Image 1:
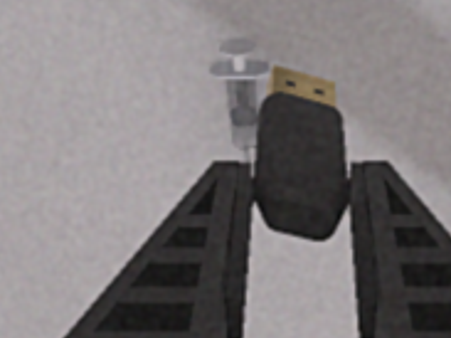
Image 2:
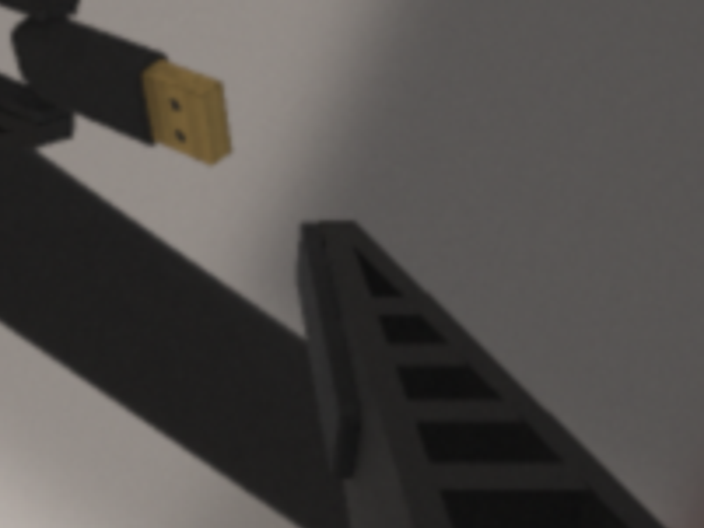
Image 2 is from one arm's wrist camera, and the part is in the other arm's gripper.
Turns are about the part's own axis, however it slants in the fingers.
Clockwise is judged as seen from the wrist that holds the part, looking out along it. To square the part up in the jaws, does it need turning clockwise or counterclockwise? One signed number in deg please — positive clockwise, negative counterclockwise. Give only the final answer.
-18

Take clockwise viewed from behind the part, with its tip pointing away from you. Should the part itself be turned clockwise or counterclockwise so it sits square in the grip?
counterclockwise

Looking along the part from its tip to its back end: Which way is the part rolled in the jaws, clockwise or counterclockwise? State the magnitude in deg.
counterclockwise, 18°

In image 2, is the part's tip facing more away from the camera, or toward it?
toward
